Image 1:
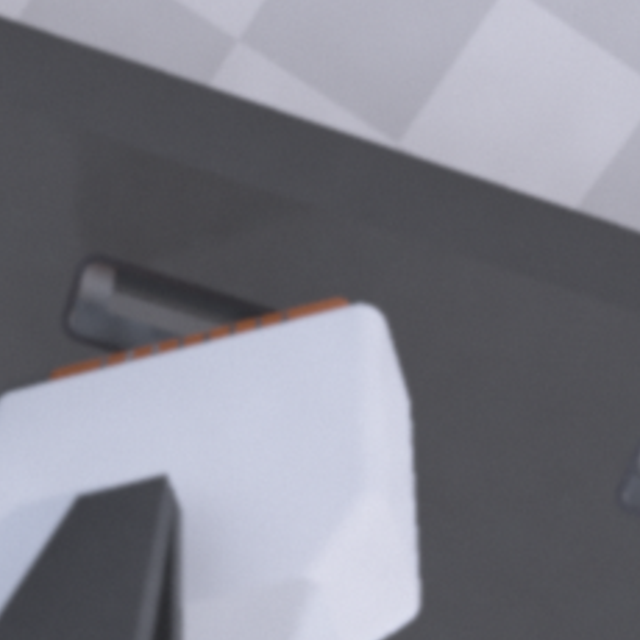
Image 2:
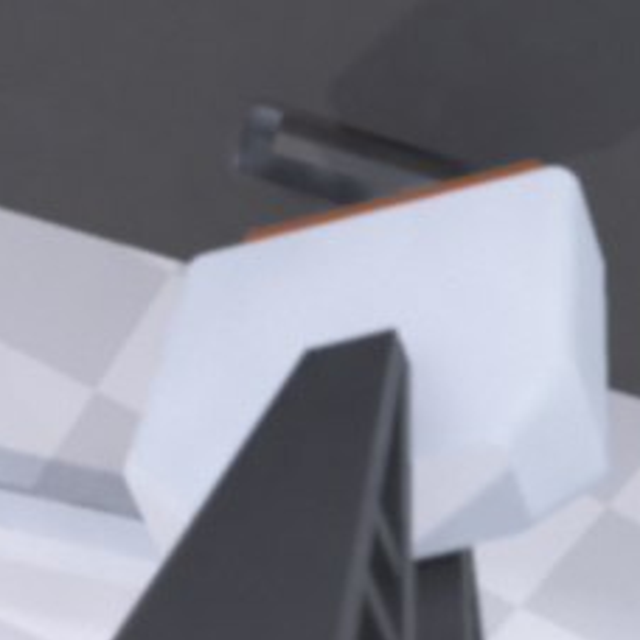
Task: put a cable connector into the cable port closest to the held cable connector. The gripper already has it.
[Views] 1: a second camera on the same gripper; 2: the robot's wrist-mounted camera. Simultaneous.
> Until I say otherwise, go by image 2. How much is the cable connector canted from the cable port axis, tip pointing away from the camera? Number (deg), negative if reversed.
3.9
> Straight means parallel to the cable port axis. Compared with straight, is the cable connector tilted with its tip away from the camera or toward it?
It's tilted with its tip away from the camera.
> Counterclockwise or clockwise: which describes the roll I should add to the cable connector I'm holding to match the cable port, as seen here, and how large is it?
Clockwise, 34.9°.
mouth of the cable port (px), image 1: (225,341)
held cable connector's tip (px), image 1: (206,366)
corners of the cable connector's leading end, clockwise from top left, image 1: (47,370), (346,294), (366,361), (72,435)
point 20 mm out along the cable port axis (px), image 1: (218,443)
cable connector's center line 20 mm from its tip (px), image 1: (192,490)
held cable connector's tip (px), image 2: (401,228)
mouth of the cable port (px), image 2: (391,183)
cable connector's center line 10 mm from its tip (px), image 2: (392,288)
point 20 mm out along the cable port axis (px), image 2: (368,315)
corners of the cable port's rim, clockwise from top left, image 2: (250,103), (550,197), (525,260), (231,170)
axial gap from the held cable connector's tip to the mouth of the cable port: 6 mm
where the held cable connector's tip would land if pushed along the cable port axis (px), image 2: (407,189)
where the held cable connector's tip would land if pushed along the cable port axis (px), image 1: (209,336)
